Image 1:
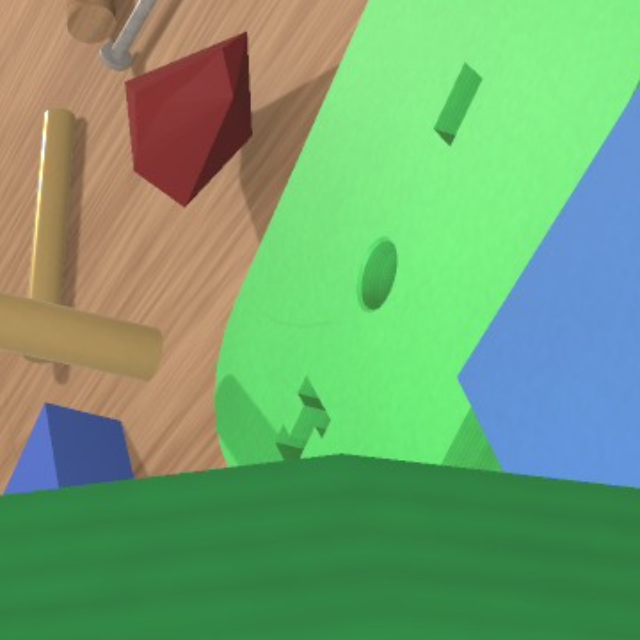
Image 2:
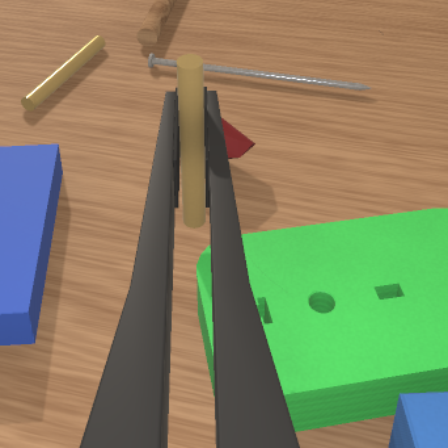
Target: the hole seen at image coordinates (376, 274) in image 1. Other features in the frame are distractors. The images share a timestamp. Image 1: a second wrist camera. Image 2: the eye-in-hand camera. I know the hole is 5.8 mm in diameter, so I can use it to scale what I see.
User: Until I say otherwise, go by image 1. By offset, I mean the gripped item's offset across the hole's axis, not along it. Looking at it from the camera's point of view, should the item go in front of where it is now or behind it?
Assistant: front
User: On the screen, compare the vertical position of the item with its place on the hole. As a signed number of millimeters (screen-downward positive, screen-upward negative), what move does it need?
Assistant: -12.0 mm
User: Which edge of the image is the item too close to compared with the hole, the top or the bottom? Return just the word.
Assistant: bottom
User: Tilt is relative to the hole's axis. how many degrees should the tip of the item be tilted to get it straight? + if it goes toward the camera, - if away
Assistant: +2°
